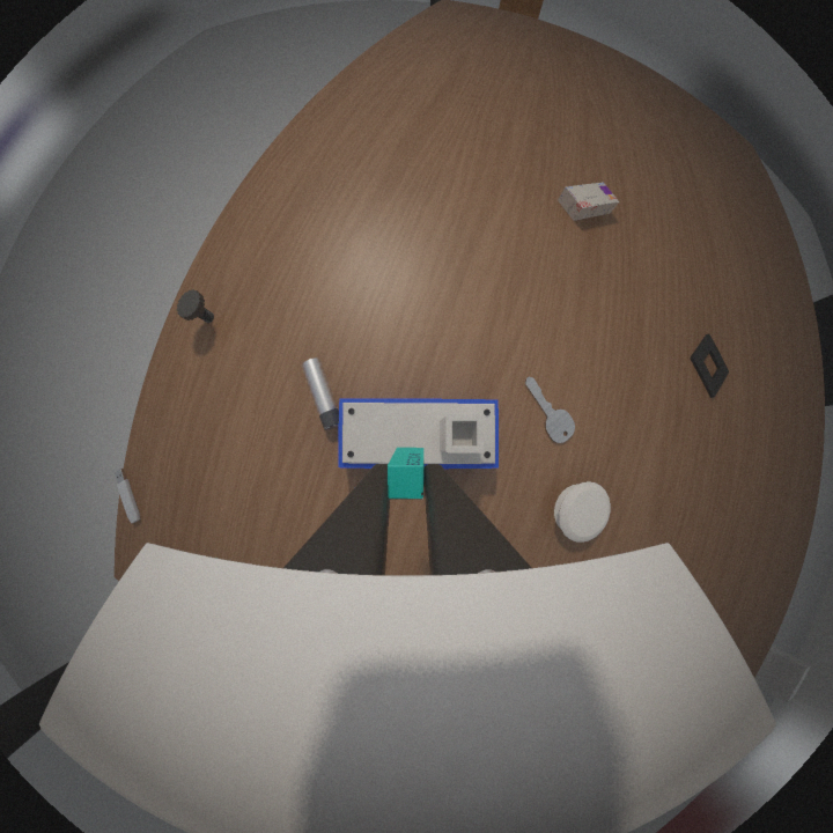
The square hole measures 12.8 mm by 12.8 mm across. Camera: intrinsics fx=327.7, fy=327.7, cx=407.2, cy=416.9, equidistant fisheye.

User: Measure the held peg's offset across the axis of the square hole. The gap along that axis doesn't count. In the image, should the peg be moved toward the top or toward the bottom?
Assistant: Top
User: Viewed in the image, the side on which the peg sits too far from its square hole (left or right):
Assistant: Left
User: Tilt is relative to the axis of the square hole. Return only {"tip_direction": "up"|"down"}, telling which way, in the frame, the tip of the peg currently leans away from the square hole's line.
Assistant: {"tip_direction": "up"}
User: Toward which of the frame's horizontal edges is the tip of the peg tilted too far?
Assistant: Toward the top edge
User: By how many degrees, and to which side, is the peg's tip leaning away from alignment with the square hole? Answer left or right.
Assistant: 3 degrees, right
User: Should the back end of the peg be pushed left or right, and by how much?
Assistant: Right, 3°
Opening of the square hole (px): (464, 433)
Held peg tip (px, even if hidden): (410, 460)
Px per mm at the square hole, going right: 1.9
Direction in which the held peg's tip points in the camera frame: [0.06, -0.08, 1.00]
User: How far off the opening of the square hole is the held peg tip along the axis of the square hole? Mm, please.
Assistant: Hard to tell from nearly end-on: roughly 17 to 35 mm. A side view would help.
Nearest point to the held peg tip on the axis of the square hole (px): (477, 430)
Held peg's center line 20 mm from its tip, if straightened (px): (411, 463)
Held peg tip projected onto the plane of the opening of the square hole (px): (409, 457)
